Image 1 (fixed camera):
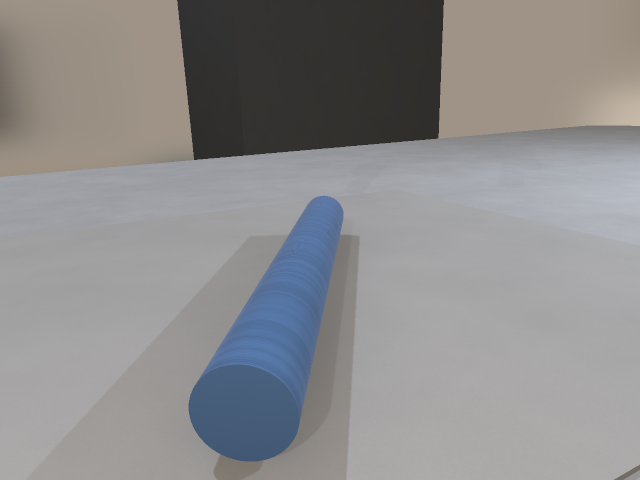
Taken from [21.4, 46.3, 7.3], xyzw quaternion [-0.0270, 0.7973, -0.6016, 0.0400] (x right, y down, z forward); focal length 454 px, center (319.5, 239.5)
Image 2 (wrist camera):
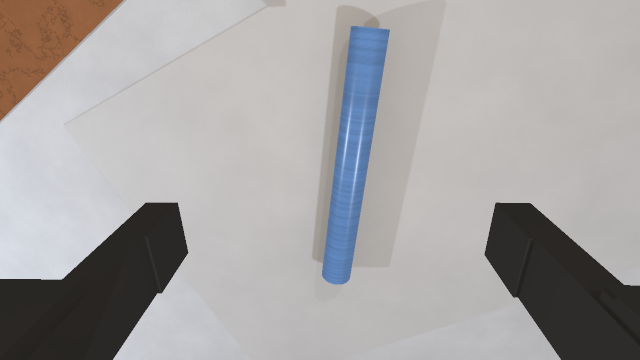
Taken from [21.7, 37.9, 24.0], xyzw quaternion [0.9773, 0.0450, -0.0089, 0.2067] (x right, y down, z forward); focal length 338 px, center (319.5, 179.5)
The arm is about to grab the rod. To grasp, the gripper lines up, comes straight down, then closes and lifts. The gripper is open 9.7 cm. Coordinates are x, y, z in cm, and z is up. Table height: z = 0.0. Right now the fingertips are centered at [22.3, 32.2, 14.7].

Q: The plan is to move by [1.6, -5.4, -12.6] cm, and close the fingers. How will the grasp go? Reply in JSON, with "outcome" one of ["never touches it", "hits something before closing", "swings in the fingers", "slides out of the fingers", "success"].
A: {"outcome": "slides out of the fingers"}
